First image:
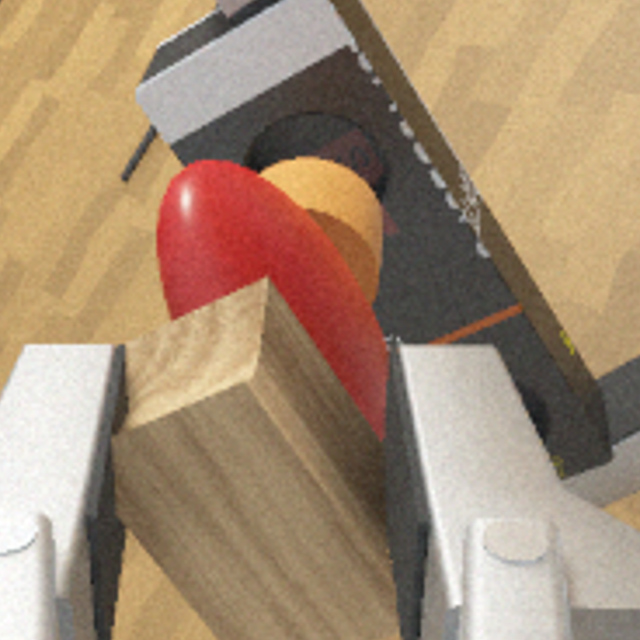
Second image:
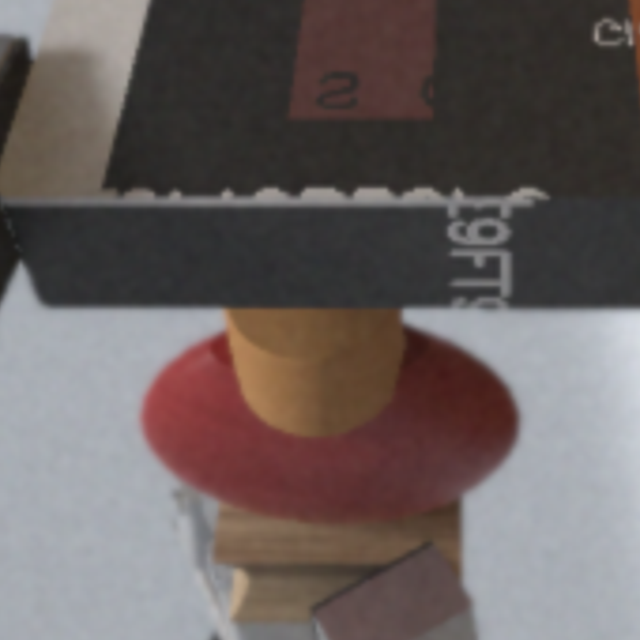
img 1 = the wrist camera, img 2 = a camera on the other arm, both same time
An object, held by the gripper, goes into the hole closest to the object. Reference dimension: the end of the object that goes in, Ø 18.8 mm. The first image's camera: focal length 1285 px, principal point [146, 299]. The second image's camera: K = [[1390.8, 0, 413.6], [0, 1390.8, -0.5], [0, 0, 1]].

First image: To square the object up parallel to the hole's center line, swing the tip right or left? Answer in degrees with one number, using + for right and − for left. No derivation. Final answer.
0

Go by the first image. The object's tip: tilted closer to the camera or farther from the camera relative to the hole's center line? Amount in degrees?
0 deg

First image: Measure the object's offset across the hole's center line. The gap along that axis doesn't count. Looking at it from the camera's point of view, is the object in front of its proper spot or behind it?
front

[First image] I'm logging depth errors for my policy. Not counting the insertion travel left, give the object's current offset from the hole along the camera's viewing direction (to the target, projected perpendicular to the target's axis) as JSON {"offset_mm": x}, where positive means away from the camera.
{"offset_mm": -2}

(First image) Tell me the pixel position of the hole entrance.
[315, 181]

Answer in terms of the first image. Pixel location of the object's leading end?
[309, 221]

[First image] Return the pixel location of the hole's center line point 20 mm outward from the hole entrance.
[302, 253]

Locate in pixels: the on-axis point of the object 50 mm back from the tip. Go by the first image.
[261, 469]

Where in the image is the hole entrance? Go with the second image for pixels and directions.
[310, 184]

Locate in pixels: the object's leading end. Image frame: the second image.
[310, 285]

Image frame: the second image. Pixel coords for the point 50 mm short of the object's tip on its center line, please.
[344, 516]

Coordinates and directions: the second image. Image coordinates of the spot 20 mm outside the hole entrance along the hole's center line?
[327, 304]

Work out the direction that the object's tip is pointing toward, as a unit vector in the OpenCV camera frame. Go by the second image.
[-0.04, -0.73, -0.68]

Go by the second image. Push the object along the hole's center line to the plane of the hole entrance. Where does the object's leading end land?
[296, 194]

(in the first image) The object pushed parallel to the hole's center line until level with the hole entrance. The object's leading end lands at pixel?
[319, 170]
